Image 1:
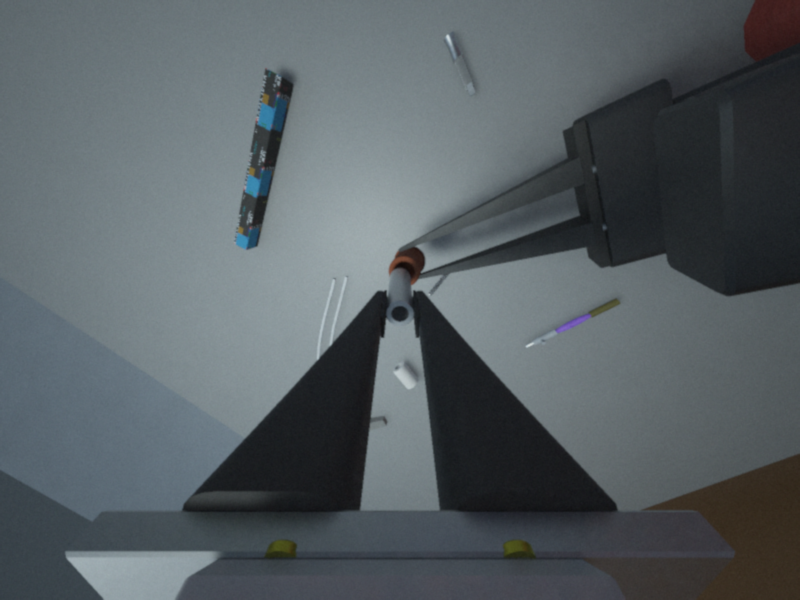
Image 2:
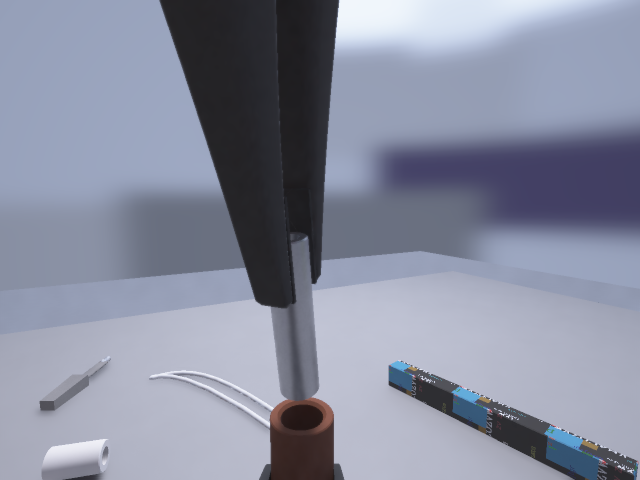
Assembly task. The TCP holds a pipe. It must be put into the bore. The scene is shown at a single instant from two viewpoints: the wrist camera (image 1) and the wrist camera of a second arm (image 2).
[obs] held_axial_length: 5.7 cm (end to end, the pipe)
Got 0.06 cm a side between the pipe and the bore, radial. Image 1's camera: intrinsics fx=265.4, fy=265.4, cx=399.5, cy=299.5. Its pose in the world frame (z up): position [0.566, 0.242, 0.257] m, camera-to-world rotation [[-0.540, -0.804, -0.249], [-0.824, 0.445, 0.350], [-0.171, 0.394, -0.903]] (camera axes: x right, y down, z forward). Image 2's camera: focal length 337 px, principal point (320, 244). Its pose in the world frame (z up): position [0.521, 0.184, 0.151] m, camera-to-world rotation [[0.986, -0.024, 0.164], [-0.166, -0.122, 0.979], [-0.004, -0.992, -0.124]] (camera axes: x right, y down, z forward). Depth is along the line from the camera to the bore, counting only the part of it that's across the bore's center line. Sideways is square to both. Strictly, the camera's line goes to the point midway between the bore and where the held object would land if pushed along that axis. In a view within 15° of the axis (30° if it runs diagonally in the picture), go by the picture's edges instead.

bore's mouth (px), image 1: (404, 272)
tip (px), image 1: (400, 278)
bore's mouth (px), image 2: (301, 414)
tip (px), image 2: (299, 386)
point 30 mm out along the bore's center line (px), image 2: (301, 335)
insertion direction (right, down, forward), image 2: [0.00, 0.99, 0.12]
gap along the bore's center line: 9.8 mm
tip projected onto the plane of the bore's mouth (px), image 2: (300, 411)
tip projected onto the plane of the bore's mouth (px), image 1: (402, 274)
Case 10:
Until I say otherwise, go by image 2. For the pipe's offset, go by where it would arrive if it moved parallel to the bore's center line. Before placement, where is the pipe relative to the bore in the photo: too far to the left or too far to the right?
It's too far to the left.
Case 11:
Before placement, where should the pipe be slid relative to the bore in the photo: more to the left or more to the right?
It should be slid more to the right.
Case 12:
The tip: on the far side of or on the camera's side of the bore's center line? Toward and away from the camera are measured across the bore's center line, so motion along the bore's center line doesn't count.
far side
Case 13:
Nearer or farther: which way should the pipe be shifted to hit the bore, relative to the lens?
Nearer
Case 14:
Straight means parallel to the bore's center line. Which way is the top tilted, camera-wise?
Toward the camera.
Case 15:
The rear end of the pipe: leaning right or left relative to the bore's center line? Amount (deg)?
4 degrees left
